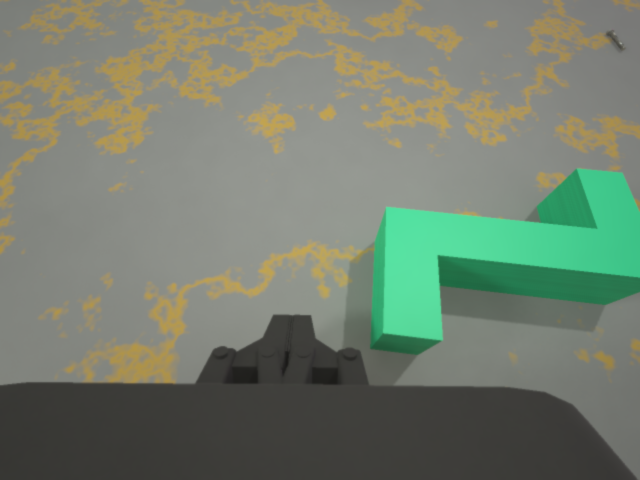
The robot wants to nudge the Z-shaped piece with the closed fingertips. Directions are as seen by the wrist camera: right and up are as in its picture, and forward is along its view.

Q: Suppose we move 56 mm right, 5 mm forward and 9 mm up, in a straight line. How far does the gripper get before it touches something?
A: About 19 mm

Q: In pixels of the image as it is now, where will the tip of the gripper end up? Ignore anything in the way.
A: [425, 304]

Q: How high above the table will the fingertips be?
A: 14 mm
